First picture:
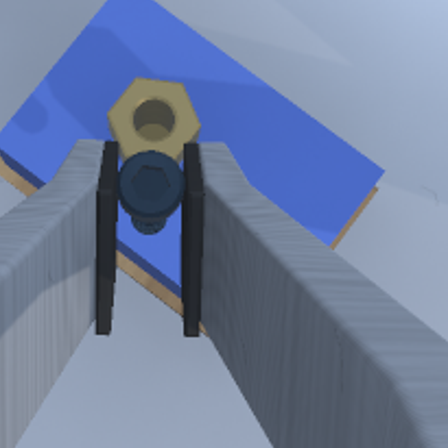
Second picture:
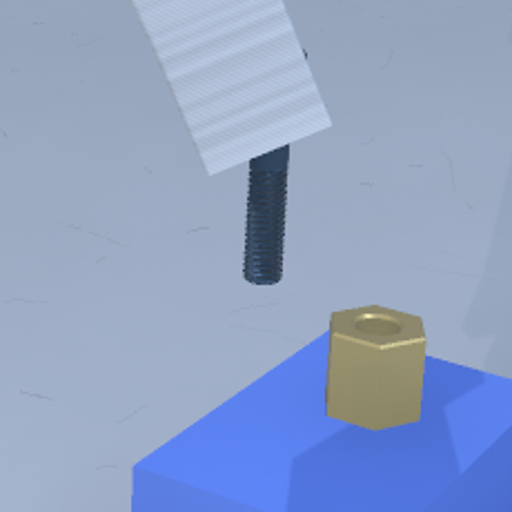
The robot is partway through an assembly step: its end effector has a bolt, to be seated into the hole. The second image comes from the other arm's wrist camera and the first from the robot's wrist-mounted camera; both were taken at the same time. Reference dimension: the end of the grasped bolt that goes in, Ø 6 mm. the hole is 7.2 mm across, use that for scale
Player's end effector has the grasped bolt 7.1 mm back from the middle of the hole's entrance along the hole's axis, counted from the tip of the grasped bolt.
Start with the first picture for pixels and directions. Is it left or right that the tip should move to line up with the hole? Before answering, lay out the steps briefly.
Tip at (148, 217), hole at (153, 118)
Gap along the axis ≈ 7.1 mm
Pushed straight in, it lands at (148, 223)
Its miss has a component of 5.4 px left
Scale that way ≈ 5.9 px/mm
Offset = 5.4 / 5.9 = 0.9 mm
Answer: Right
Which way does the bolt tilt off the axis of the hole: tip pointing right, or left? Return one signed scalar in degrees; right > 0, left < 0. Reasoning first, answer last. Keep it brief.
Tip at (148, 217)
30 mm back along its center line: (150, 189)
If it were straight, that would be at (150, 189)
The difference has a component of 0.0 px right
At about 7.2 px/mm, that's 0.0 / 7.2 = 0.0 mm
Its tail end leans asin(0.0 / 30) = 0° that way
Answer: 0
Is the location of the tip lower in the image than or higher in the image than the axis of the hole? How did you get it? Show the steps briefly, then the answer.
Tip at (148, 217), hole at (153, 118)
Gap along the axis ≈ 7.1 mm
Pushed straight in, it lands at (148, 223)
Its miss has a component of 104.2 px down in the image
Scale that way ≈ 5.79 px/mm
Offset = 104.2 / 5.79 = 18.0 mm
Answer: Lower
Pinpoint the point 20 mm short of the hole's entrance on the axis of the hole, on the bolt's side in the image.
(155, 92)
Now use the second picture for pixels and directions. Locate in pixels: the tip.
(262, 278)
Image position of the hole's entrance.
(377, 324)
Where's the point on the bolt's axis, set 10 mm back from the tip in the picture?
(265, 215)
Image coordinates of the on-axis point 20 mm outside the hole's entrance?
(387, 200)
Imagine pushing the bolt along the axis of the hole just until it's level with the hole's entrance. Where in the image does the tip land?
(259, 322)
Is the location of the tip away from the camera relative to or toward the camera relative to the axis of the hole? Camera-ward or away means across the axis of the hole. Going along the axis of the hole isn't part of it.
Toward
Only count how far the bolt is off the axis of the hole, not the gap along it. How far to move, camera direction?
2.4 mm away from the camera.
